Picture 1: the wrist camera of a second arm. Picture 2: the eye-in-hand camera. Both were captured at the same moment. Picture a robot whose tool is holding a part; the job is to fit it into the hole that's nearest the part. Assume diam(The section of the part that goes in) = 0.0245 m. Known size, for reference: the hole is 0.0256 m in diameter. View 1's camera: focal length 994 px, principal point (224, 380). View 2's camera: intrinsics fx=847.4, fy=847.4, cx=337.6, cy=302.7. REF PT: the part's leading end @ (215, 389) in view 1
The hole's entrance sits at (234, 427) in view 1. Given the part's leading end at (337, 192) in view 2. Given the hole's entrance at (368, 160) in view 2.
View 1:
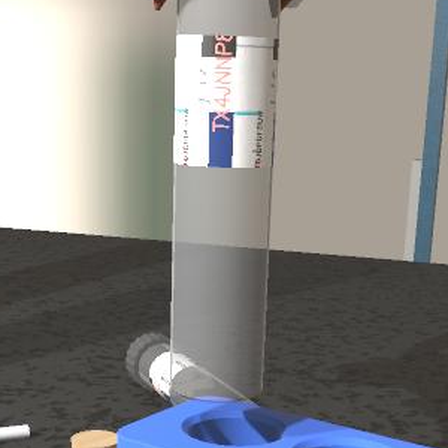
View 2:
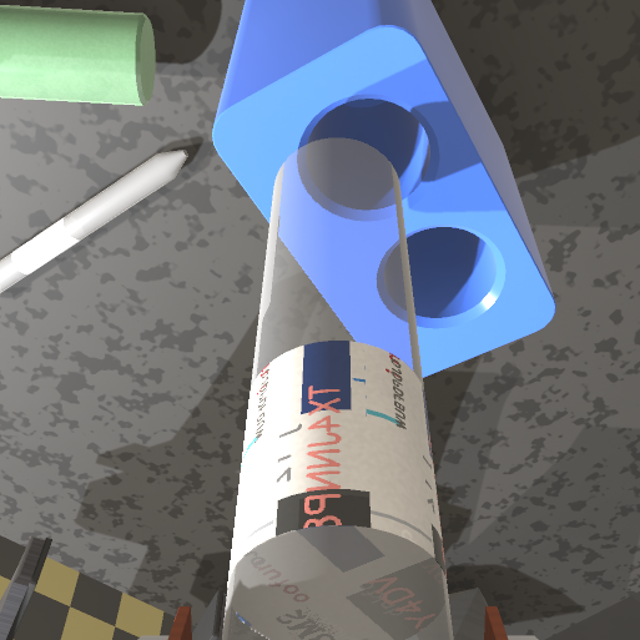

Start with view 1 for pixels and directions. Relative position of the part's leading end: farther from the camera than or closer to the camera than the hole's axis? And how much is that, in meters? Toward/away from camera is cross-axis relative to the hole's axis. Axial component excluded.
Closer, 0.003 m
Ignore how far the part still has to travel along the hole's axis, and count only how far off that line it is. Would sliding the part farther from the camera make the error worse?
No
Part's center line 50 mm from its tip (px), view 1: (222, 198)
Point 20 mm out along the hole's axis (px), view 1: (237, 355)
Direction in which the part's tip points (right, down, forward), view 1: [-0.03, 0.96, 0.29]
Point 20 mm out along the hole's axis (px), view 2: (371, 212)
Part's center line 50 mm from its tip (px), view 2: (337, 366)
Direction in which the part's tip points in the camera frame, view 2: [0.00, -0.61, 0.79]
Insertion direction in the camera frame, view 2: [0.00, -0.61, 0.79]
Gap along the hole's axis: 0.011 m
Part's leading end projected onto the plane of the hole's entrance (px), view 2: (337, 164)
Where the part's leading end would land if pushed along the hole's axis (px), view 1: (214, 430)
